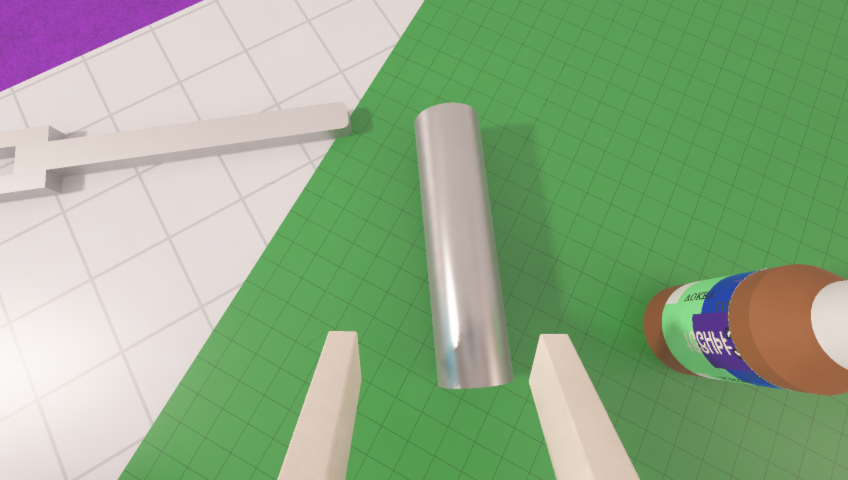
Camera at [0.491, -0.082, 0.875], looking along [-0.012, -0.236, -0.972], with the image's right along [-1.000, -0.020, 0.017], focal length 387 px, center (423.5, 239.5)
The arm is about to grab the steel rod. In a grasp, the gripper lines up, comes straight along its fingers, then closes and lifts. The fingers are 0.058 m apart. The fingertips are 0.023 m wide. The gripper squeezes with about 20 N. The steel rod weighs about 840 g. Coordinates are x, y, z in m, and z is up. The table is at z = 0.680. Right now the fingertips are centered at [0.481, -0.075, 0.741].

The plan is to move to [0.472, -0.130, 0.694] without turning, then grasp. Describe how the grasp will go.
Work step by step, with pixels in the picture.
Open fingertips: [399, 232] and [519, 234]
Their height above the table: 0.014 m
Way in: clear.
The fingers overlap it by 0.038 m from their tips.
Width at the pads: 0.034 m
Once gripped, the pads press on it about 5° from head-on.
Weight: about 840 g
Center of mass: [459, 241]
The pads can hold that.
Answer: It's held firmly, and lifts cleanly.

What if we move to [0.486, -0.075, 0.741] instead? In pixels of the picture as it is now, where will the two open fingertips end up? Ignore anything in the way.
[344, 356] and [519, 359]

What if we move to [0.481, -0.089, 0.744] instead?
[361, 310] and [536, 313]

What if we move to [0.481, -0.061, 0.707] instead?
[369, 387] and [511, 388]

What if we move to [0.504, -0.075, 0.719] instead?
[310, 352] and [460, 354]

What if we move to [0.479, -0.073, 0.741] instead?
[366, 363] and [541, 365]

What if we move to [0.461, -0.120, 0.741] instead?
[424, 226] and [585, 229]

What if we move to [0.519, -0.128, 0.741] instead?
[264, 200] and [424, 203]

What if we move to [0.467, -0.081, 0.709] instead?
[407, 337] and [545, 339]
